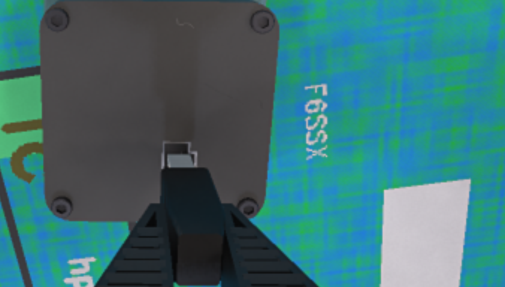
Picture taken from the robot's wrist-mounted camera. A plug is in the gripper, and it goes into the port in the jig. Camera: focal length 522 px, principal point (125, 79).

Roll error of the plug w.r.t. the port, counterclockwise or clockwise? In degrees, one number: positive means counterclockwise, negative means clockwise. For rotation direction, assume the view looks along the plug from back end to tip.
0
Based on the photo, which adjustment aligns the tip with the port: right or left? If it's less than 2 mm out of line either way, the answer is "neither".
neither
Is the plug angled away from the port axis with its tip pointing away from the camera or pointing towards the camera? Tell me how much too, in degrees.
0 degrees
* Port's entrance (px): (175, 161)
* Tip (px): (178, 172)
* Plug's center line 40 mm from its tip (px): (196, 249)
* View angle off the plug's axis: 26 degrees
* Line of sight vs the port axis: 24 degrees
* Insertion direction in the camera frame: [-0.01, -0.25, 0.97]
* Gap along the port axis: 7 mm
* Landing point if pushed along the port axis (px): (175, 162)
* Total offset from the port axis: 0 mm
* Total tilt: 0 degrees
